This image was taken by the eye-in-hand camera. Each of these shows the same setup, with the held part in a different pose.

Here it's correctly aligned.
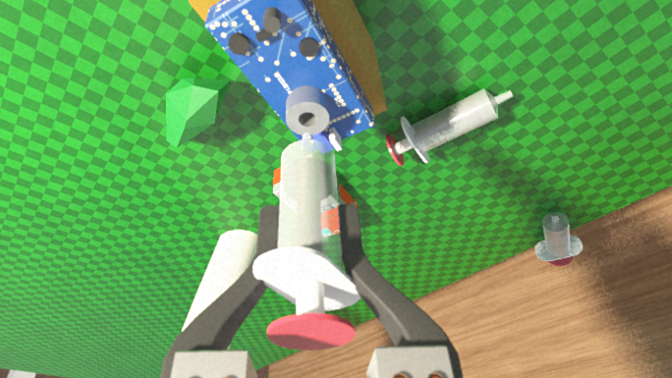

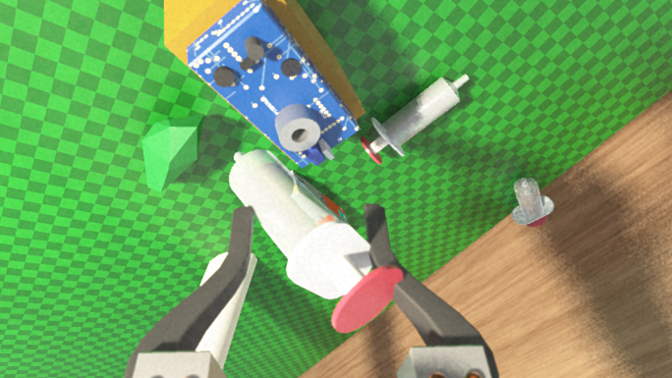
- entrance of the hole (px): x=300, y=135
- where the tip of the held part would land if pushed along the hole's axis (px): x=235, y=140
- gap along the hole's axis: 9.7 mm

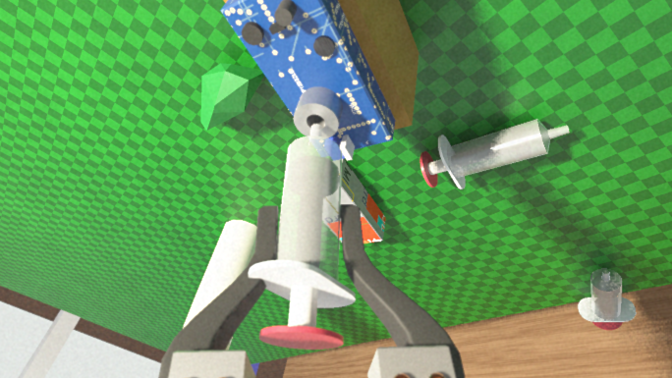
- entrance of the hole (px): x=315, y=122
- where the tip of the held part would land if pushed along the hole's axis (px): x=318, y=123
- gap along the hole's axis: 2.4 mm

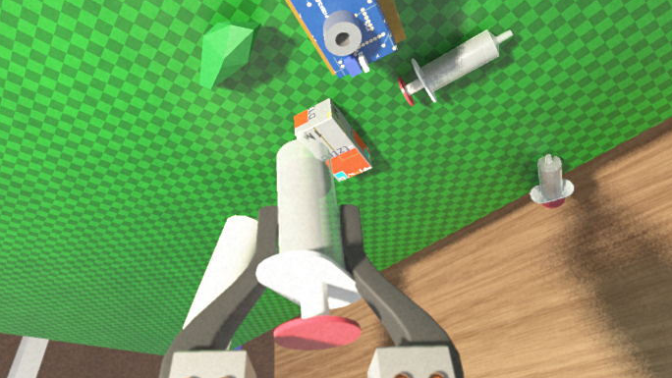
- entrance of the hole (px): x=343, y=39
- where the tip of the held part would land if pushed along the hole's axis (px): x=297, y=44
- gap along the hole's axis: 61.2 mm

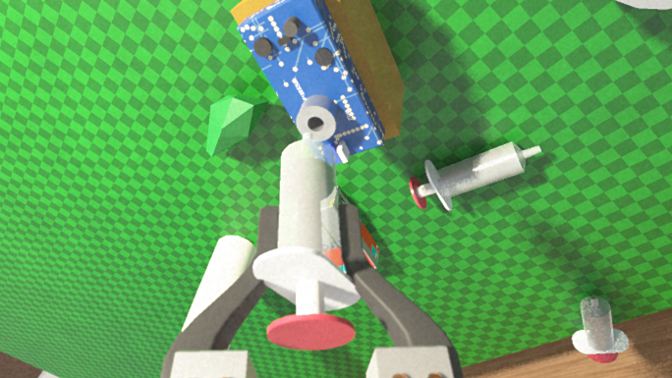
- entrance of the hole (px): x=315, y=124
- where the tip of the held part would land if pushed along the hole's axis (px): x=317, y=111
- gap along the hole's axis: 19.6 mm

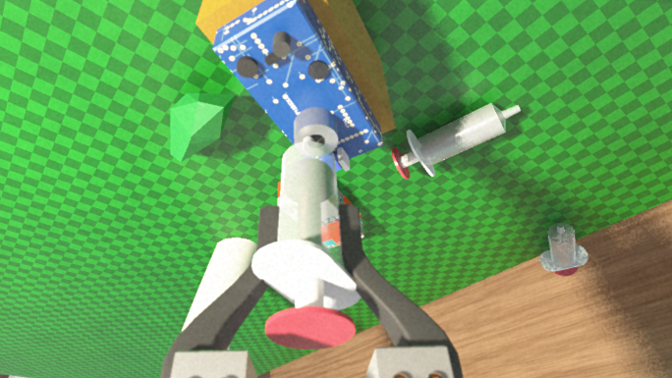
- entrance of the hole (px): x=316, y=141
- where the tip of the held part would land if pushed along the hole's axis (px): x=308, y=138
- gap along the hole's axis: 1.3 mm

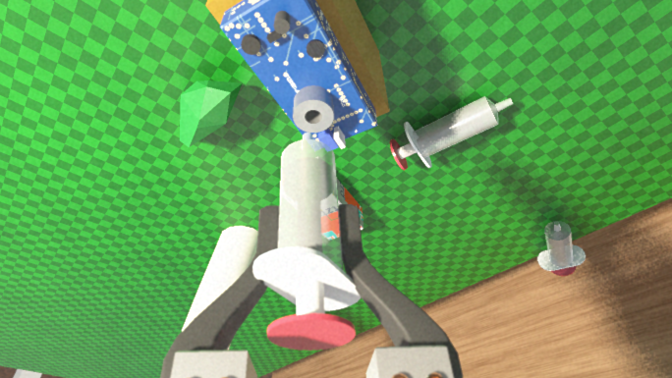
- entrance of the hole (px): x=313, y=116
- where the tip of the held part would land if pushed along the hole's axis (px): x=308, y=106
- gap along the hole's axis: 19.1 mm
